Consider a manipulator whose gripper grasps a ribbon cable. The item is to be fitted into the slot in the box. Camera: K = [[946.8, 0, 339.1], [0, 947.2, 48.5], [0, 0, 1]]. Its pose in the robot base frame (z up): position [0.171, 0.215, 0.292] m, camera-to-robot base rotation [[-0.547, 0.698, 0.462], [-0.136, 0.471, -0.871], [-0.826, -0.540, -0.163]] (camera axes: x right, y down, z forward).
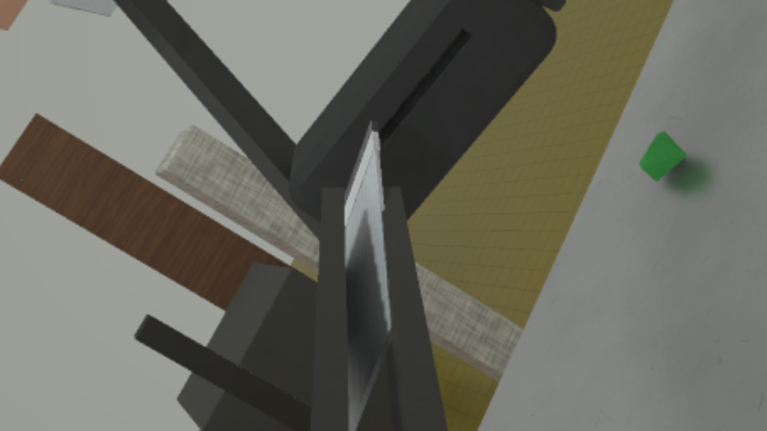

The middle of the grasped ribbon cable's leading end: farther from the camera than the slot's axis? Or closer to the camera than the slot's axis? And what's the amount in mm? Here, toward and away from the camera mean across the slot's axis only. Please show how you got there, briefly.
Tip at (352, 182), slot at (422, 88)
Gap along the axis ≈ 7.5 mm
Pushed straight in, it lands at (352, 163)
Its miss has a component of 68.3 px farther from the camera
Scale that way ≈ 5.65 px/mm
Offset = 68.3 / 5.65 = 12.1 mm
Answer: 12.1 mm farther

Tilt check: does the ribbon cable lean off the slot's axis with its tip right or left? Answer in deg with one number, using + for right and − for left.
-1

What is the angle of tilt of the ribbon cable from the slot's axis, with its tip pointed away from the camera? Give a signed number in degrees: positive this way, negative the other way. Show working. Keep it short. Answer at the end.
Tip at (352, 182)
50 mm back along its center line: (359, 398)
If it were straight, that would be at (352, 372)
The difference has a component of 27.2 px farther from the camera
At about 7.83 px/mm, that's 27.2 / 7.83 = 3.5 mm
Its rear end leans asin(3.5 / 50) = 4° that way, so its tip points closer to the camera
Answer: -4

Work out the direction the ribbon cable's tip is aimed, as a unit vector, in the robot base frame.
[0.19, -0.98, 0.04]

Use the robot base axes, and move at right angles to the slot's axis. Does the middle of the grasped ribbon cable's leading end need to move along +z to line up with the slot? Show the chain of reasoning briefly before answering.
Move right ≈ 12.8 mm, along [-0.63, -0.15, -0.76]
Move farther from the camera ≈ -12.1 mm, along [0.74, 0.19, -0.65]
z: 12.8 × -0.76 + -12.1 × -0.65 = -1.9 mm
Answer: No

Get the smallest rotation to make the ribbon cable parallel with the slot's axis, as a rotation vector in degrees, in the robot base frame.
[3, 1, 3]

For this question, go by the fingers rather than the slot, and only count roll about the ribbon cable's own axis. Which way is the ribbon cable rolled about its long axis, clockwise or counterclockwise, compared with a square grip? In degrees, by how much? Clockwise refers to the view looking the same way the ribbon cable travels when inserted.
18° clockwise

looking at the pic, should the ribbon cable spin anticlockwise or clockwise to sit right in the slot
clockwise

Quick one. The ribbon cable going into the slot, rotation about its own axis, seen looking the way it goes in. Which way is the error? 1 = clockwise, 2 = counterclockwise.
2

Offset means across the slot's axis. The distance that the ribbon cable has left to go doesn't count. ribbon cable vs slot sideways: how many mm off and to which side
12.8 mm, left

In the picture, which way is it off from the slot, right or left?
left
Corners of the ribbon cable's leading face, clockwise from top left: (371, 120), (377, 121), (334, 241), (328, 239)
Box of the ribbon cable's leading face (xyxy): [328, 120, 377, 241]
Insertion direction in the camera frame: [0.01, -0.28, 0.96]
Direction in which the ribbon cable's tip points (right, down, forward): [0.00, -0.35, 0.94]
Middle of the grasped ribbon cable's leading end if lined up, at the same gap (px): (426, 103)
